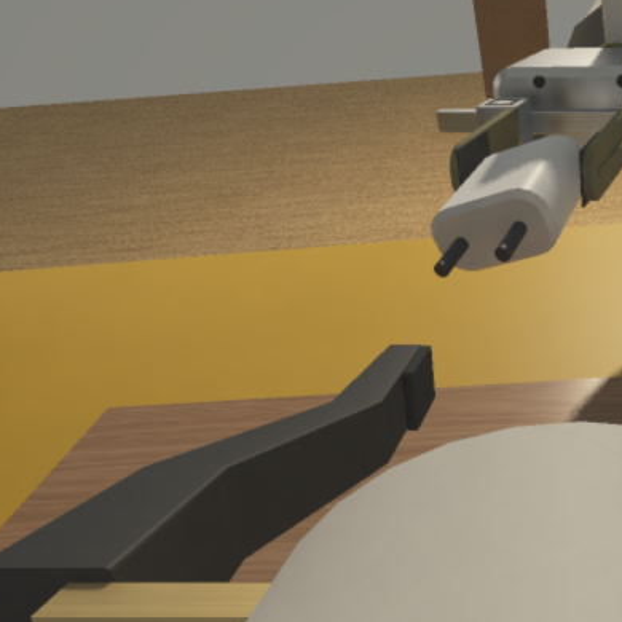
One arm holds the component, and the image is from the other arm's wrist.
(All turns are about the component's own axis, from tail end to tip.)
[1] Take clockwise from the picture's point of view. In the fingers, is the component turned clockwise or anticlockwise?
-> anticlockwise
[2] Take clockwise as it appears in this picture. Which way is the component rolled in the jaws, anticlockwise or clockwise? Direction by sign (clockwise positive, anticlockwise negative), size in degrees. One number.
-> -18
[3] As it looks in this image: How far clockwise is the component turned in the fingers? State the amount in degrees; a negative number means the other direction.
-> -18
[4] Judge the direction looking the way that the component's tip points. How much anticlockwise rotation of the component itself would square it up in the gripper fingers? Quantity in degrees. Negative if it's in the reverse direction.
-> 18
